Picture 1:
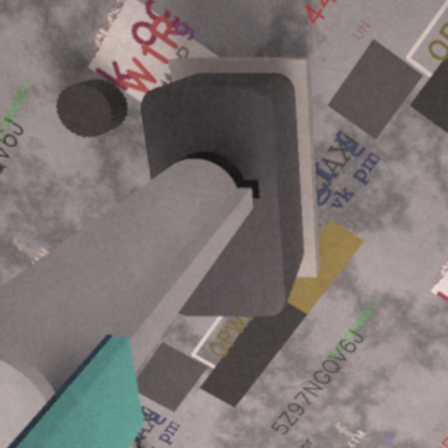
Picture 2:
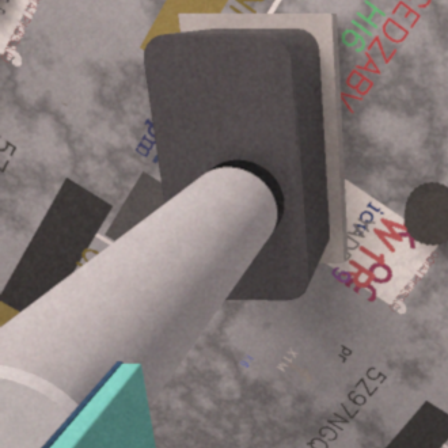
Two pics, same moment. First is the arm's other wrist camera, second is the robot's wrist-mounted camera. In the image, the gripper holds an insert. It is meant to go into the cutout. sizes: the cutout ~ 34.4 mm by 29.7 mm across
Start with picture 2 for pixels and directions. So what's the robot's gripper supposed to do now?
It's lined up and straight, so slide it straight in.
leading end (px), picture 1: x=199, y=196
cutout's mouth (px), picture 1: x=207, y=189
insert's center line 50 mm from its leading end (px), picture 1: x=137, y=257
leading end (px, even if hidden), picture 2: x=233, y=209
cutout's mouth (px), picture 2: x=241, y=201
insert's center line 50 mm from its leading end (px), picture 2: x=169, y=275
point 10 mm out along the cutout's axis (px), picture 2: x=232, y=210
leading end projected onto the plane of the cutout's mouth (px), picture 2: x=241, y=201
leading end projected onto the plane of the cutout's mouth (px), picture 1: x=207, y=189
